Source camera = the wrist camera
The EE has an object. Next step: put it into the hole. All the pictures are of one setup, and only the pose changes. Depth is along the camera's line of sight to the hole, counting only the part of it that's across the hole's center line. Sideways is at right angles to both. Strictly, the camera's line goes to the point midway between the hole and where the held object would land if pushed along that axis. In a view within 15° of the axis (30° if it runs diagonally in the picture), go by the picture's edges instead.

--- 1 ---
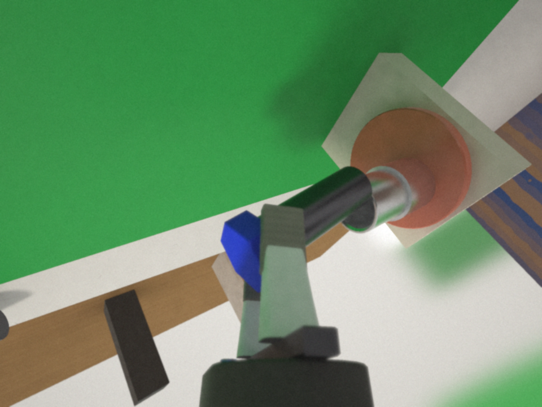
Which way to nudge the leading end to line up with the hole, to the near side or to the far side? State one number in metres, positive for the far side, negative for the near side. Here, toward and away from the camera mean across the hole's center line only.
+0.008
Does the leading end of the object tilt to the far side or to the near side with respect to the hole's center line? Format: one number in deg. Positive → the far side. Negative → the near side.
-3
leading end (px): [353, 186]
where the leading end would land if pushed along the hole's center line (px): [355, 185]

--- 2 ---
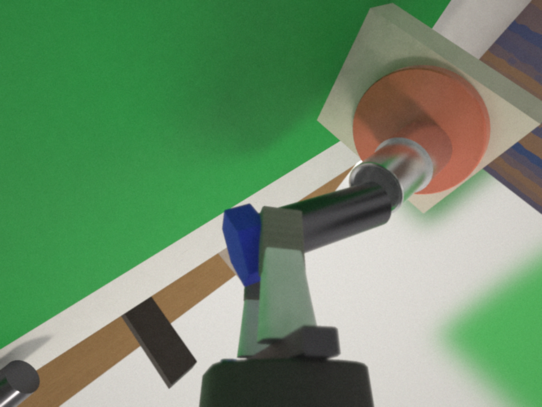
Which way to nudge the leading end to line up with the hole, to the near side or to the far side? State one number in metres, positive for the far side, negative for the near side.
+0.001
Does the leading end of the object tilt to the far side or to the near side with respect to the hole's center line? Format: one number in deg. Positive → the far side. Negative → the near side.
-5
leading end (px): [373, 203]
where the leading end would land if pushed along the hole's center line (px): [381, 196]

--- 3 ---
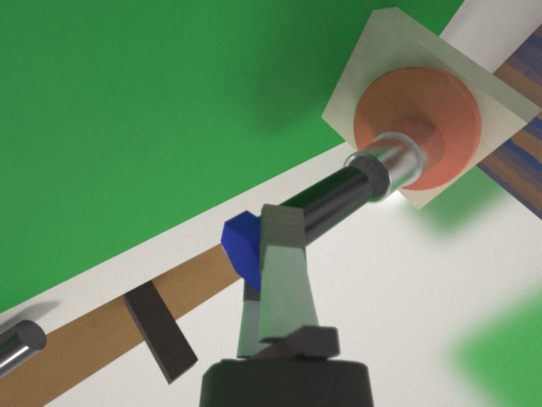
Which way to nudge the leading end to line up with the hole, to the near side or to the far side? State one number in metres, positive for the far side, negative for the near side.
0.000
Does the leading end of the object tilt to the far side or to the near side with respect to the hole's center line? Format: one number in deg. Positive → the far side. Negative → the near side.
0
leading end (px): [353, 186]
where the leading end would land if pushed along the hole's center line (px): [364, 178]

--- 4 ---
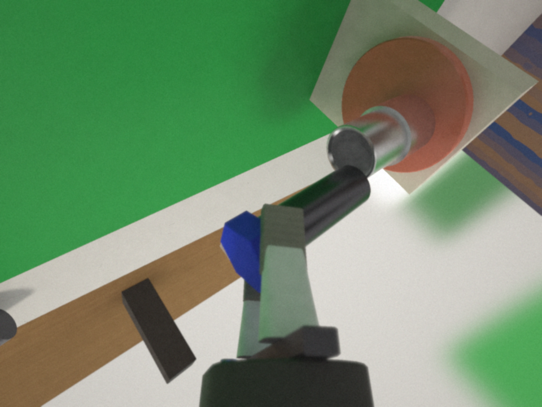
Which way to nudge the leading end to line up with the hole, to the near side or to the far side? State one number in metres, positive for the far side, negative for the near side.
-0.008
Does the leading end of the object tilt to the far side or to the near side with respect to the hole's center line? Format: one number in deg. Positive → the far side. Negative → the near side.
0
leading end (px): [351, 185]
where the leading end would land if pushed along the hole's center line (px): [353, 183]
